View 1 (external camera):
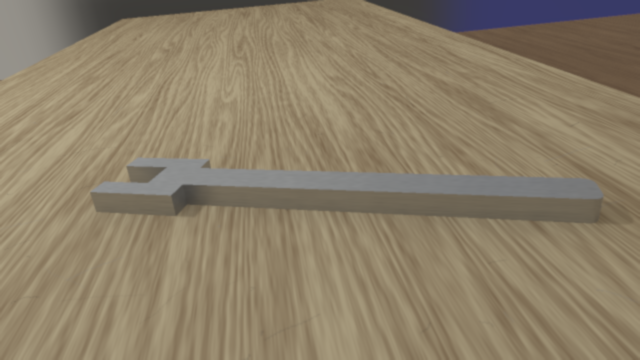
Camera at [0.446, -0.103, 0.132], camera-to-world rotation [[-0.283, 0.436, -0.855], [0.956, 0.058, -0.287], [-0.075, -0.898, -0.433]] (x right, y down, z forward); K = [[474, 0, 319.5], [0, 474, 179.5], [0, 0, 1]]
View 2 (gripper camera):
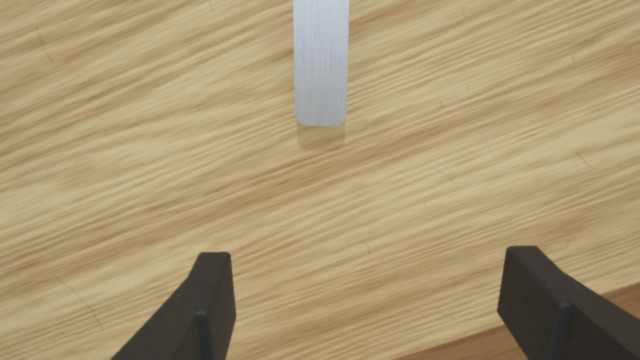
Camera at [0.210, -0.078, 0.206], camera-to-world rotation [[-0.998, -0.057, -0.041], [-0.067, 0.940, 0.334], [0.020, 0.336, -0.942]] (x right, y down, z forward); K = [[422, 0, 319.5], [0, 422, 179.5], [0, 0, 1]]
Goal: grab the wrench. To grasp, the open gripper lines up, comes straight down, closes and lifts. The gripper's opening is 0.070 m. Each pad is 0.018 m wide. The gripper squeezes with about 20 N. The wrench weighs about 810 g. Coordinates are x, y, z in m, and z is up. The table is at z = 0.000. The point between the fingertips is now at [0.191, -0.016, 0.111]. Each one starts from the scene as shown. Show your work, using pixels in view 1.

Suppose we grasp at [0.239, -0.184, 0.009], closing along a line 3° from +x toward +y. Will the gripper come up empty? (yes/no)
Open fingertips: [281, 245] and [317, 180]
Their height above the table: 0.009 m
Way in: a finger hits the wrench at [301, 172].
Answer: yes

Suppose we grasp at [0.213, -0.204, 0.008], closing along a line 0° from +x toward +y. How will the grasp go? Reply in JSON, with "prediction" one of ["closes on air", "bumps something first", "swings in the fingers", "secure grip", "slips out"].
Open fingertips: [260, 216] and [302, 163]
Their height above the table: 0.008 m
Way in: clear.
The fingers overlap it by 0.006 m from their tips.
Width at the pads: 0.024 m
Once gripped, the pads press on it head-on.
Weight: about 810 g
Center of mass: [307, 190], 0.015 m horizontally from the middle of where it's gripped
The pads can hold that.
Answer: {"prediction": "secure grip"}

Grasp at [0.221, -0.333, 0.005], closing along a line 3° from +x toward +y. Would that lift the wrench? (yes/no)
Open fingertips: [60, 211] and [128, 163]
Their height above the table: 0.005 m
Way in: clear.
Between the pads: nothing. They close 0.008 m to the side of it.
Answer: no

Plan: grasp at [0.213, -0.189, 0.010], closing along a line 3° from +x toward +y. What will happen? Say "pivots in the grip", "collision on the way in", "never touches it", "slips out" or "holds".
Open fingertips: [290, 215] and [321, 160]
Their height above the table: 0.010 m
Way in: clear.
The fingers overlap it by 0.003 m from their tips.
Width at the pads: 0.023 m
Once gripped, the pads press on it head-on.
Weight: about 810 g
Center of mass: [307, 190], 0.001 m horizontally from the middle of where it's gripped
The pads can hold that.
Answer: holds

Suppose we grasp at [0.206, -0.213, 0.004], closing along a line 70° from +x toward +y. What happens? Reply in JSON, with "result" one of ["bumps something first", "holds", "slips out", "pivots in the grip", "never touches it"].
Open fingertips: [235, 175] and [320, 199]
Their height above the table: 0.004 m
Way in: a finger hits the wrench at [326, 190].
Answer: {"result": "bumps something first"}

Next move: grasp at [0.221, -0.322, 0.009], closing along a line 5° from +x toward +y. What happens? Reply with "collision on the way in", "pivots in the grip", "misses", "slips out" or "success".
Open fingertips: [74, 206] and [139, 158]
Their height above the table: 0.009 m
Way in: clear.
The fingers overlap it by 0.005 m from their tips.
Width at the pads: 0.051 m
Once gripped, the pads press on it head-on.
Weight: about 810 g
Center of mass: [307, 190], 0.127 m horizontally from the middle of where it's gripped
That's more twist than the pads can resist.
Answer: pivots in the grip
